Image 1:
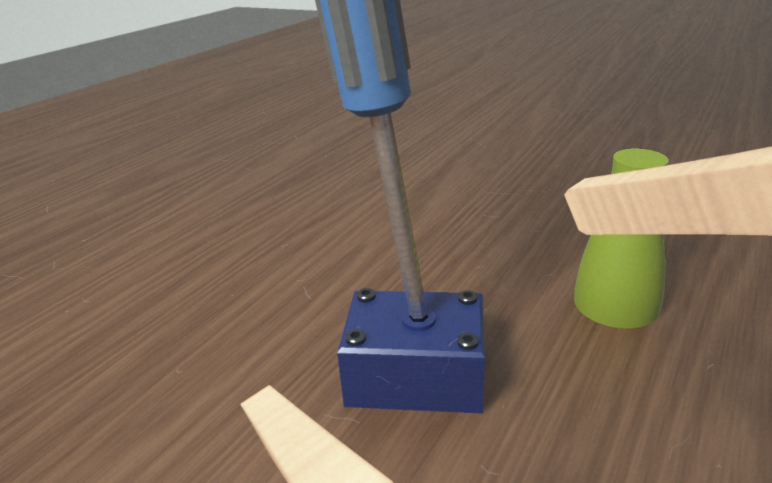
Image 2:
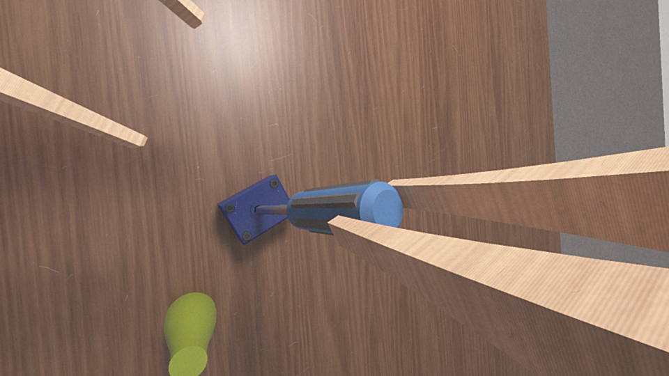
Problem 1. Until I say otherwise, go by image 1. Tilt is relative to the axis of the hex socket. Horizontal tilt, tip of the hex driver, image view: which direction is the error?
Right

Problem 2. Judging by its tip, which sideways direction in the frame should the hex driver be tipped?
Left

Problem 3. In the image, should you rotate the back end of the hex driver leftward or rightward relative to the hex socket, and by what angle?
Rightward, 7.3°
